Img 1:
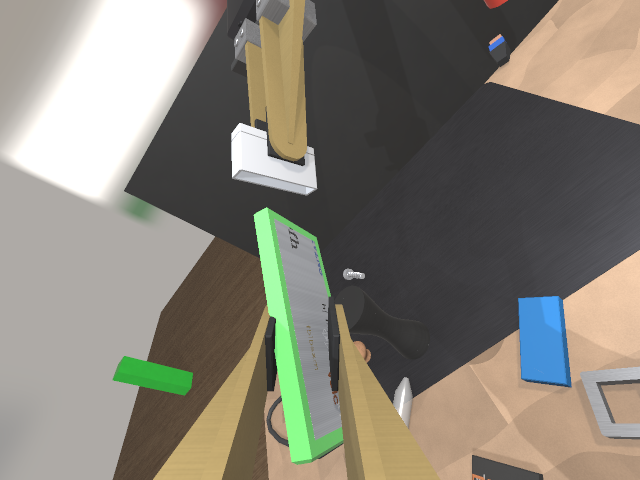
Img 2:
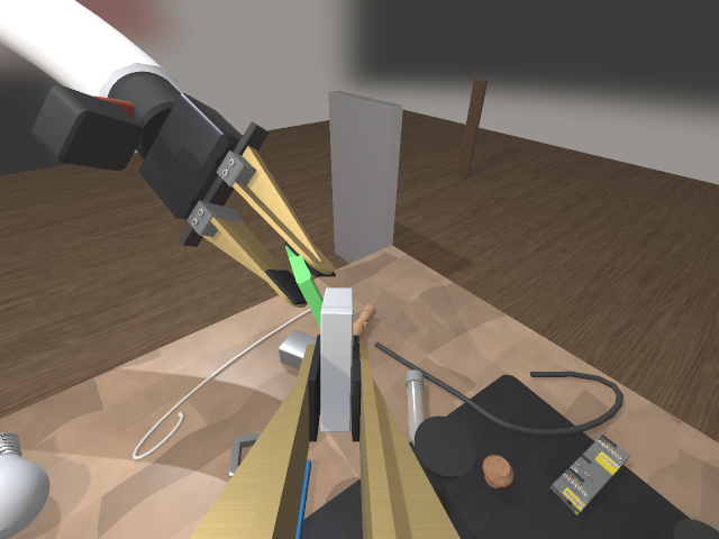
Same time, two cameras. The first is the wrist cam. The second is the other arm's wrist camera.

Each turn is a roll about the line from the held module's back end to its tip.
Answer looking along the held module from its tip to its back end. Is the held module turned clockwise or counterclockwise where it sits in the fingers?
Clockwise
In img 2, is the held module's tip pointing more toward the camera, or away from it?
Toward
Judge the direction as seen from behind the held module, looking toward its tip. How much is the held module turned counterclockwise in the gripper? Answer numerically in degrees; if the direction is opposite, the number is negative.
+30.8
